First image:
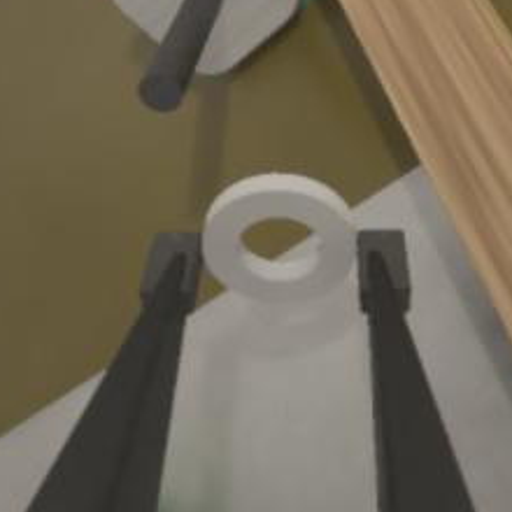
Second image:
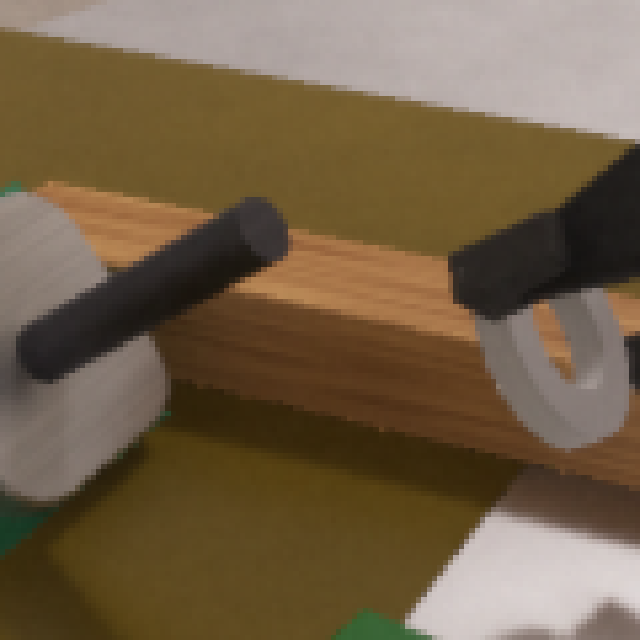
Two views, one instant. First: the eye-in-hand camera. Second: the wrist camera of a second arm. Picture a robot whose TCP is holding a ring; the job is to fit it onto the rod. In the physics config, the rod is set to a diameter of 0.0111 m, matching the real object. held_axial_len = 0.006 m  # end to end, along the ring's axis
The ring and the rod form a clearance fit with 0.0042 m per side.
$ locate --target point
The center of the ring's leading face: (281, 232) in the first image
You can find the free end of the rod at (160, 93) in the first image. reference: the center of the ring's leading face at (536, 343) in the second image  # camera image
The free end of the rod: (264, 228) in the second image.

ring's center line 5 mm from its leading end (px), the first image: (279, 247)
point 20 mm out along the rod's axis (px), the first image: (137, 141)
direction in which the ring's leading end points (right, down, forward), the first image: [0.00, -0.58, 0.82]
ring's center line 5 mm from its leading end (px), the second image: (563, 332)
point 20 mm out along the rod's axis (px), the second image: (357, 177)
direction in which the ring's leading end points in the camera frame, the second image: [-0.79, 0.36, 0.49]
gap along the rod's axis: 26 mm
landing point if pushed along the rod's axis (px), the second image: (414, 398)
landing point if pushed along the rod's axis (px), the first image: (292, 164)
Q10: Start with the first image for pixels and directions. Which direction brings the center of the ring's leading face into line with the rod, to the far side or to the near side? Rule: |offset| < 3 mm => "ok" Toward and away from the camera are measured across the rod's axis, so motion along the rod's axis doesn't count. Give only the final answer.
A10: near side
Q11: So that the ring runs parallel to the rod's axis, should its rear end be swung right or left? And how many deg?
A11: 3 degrees left
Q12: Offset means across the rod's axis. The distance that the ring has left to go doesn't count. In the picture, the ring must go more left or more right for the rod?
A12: More left
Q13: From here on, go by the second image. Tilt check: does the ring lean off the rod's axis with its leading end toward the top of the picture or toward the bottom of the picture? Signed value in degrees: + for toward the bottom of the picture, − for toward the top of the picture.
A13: -2
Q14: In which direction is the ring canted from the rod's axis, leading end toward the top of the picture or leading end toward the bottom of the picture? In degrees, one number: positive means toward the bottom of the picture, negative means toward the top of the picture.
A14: -2
